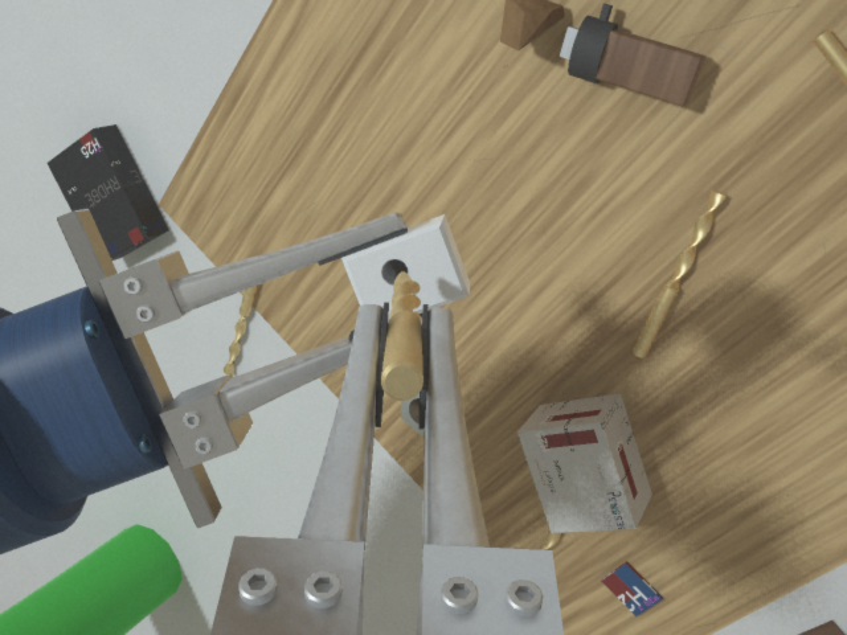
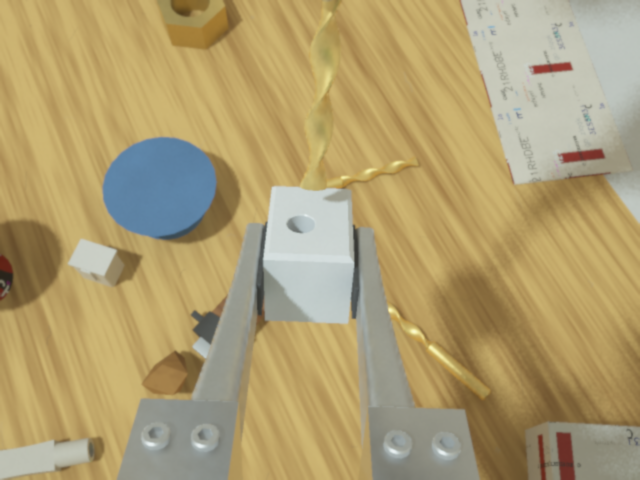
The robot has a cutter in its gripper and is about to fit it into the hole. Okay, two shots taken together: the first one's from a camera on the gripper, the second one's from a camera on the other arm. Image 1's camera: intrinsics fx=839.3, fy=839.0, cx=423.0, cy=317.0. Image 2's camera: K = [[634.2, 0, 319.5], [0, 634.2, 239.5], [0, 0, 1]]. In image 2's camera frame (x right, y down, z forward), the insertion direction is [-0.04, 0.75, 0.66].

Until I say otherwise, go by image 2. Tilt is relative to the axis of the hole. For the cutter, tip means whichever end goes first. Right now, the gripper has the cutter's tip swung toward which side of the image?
Left
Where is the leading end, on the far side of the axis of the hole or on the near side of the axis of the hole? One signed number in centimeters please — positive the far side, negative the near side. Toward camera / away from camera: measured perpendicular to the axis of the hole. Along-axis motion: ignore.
0.3
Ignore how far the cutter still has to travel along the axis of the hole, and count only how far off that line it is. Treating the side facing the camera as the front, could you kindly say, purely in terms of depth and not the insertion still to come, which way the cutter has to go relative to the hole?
Toward the front
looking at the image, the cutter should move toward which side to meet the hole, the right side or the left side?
the left side
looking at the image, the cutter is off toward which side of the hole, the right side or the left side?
the right side
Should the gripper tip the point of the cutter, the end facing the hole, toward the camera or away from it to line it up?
Away from it
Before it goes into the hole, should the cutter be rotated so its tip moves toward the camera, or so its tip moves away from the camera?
It should be rotated so its tip moves away from the camera.
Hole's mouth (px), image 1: (395, 272)
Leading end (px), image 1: (407, 283)
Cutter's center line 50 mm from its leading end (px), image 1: (404, 330)
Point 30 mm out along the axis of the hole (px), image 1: (383, 292)
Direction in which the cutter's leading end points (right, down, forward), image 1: [-0.01, -0.23, 0.97]
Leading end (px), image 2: (313, 187)
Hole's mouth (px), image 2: (301, 223)
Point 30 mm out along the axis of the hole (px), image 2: (303, 118)
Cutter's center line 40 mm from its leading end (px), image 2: (327, 24)
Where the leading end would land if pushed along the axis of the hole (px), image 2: (312, 216)
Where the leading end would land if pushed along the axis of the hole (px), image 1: (409, 277)
